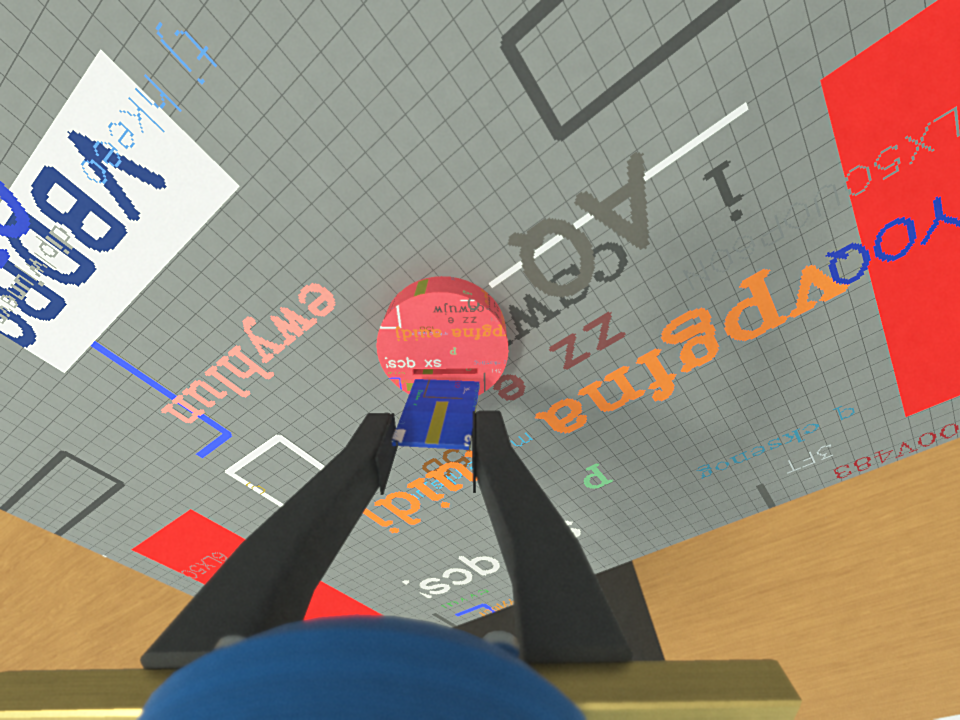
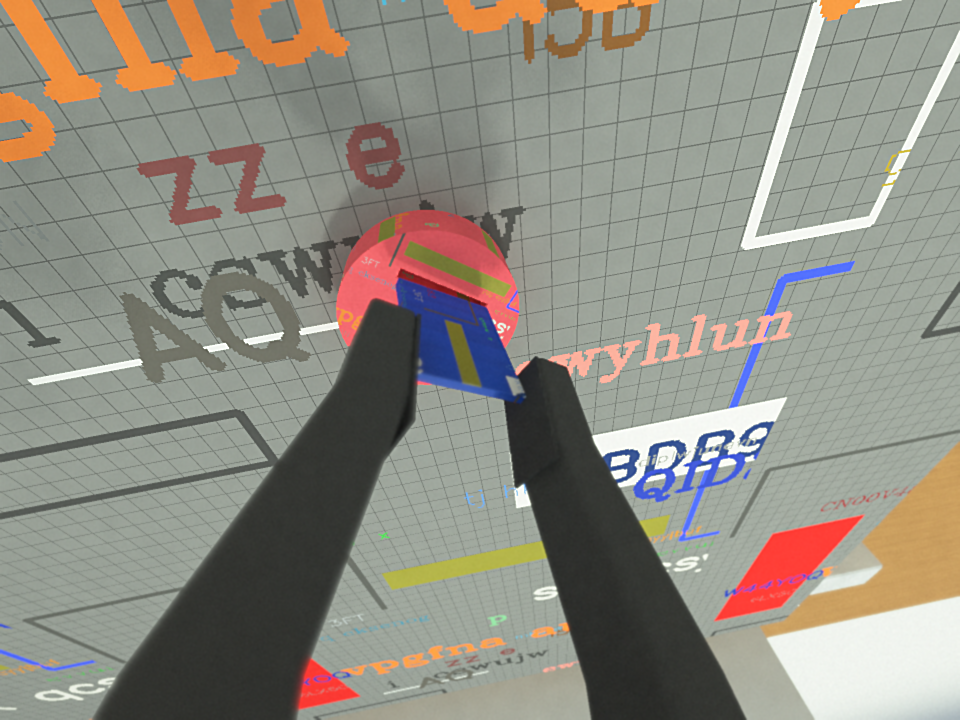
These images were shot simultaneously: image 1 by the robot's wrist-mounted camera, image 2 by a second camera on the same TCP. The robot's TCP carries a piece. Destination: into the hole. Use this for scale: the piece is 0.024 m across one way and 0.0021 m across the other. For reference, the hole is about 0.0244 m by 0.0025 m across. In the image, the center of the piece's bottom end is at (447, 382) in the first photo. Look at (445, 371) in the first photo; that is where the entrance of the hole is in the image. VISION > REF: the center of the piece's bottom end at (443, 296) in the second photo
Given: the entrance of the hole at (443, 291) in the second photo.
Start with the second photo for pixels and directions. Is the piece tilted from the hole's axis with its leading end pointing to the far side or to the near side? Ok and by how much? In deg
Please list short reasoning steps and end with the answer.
If it were straight, the piece would be seen about 30° from end-on
It's seen about 34° from end-on
Its tail end leans 34 - 30 = 4° to the far side, so its leading end points to the near side
=> 4° to the near side
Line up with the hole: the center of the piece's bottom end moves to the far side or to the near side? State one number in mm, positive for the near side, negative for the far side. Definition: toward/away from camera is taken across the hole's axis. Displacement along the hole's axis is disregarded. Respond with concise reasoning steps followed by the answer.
The second photo: leading end at (443, 296), hole at (443, 291)
The first photo: leading end at (447, 382), hole at (445, 371)
Let g be the gap along the axis, d the offset away from the second photo's camera, and s the offset to the right in the second photo
s ≈ -0.2 mm
In the second photo it looks 1.2 mm out along the axis: 0.49 g + 0.87 d = 1.2
In the first photo it looks 3.7 mm out along the axis: 0.58 g - 0.61 d + 0.54 s = 3.7
Solving: g = 5.0 mm, d = -1.5 mm
=> -1.5
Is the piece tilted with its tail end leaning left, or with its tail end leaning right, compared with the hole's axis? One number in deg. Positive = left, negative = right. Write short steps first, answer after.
Leading end at (443, 296)
30 mm back along its center line: (469, 381)
If it were straight, that would be at (455, 378)
The difference has a component of 13.7 px right
At about 5.34 px/mm, that's 13.7 / 5.34 = 2.6 mm
Its tail end leans asin(2.6 / 30) = 5° that way, so its leading end points left
=> -5
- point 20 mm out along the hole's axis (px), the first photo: (441, 406)
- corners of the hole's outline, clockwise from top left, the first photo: (412, 369), (477, 368), (477, 374), (413, 375)
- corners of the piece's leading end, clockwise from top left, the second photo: (398, 277), (487, 307), (483, 313), (395, 284)
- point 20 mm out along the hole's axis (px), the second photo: (450, 336)
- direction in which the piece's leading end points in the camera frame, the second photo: [-0.23, -0.64, 0.74]
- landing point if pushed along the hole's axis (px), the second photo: (442, 286)
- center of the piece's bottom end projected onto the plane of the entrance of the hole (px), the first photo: (448, 374)
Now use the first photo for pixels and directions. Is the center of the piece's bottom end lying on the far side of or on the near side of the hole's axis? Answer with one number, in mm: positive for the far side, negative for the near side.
0.9
